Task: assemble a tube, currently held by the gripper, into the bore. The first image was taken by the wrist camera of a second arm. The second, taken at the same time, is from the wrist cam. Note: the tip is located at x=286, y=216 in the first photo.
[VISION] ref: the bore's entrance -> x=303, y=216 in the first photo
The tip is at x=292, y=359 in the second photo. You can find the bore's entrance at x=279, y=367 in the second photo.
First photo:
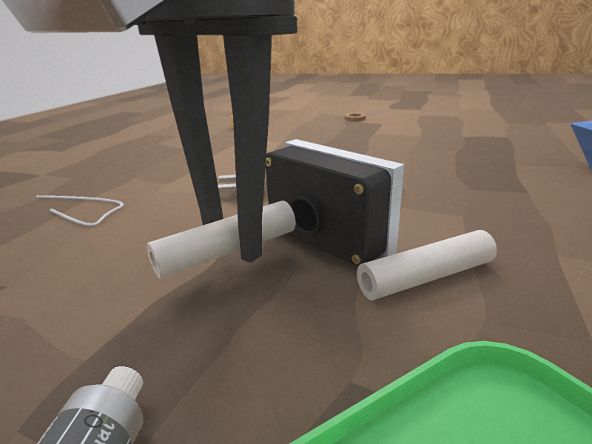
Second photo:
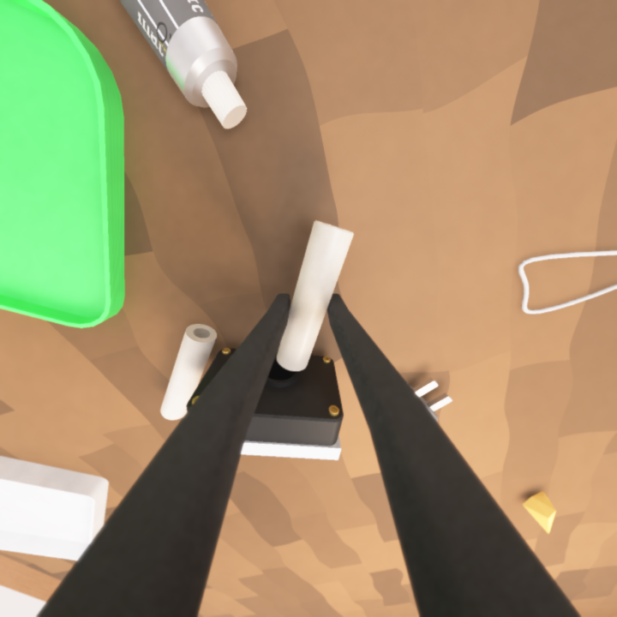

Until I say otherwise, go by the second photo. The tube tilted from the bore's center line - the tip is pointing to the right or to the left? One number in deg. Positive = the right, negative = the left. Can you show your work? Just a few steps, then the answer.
Tip at x=292, y=359
50 mm back along its center line: x=316, y=283
If it were straight, that would be at x=300, y=280
The difference has a component of 16.3 px to the right
At about 1.97 px/mm, that's 16.3 / 1.97 = 8.3 mm
Its tail end leans asin(8.3 / 50) = 10° that way, so its tip points to the left
So: -10

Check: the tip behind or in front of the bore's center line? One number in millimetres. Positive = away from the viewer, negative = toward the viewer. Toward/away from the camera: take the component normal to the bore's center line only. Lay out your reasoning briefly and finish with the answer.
The second photo: tip at x=292, y=359, bore at x=279, y=367
The first photo: tip at x=286, y=216, bore at x=303, y=216
Let g be the gap along the axis, d the offset away from the second photo's camera, and s the offset to the right in the second photo
s ≈ 6.9 mm
In the second photo it looks 4.9 mm out along the axis: 0.76 g + 0.65 d - 0.02 s = 4.9
In the first photo it looks -4.2 mm across the axis (down is positive): 0.84 d - 0.54 s = -4.2
Solving: g = 7.1 mm, d = -0.6 mm
So: -0.6

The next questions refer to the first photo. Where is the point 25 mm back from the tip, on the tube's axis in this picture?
x=248, y=228

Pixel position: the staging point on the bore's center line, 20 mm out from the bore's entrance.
x=277, y=228

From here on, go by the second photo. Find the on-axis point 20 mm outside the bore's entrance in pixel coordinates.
x=281, y=340

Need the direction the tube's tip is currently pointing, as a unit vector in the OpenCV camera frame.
[-0.28, 0.88, 0.40]

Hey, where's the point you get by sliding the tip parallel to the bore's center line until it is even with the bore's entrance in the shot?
x=291, y=369

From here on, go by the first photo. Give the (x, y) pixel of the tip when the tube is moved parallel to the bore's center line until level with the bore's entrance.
x=294, y=212
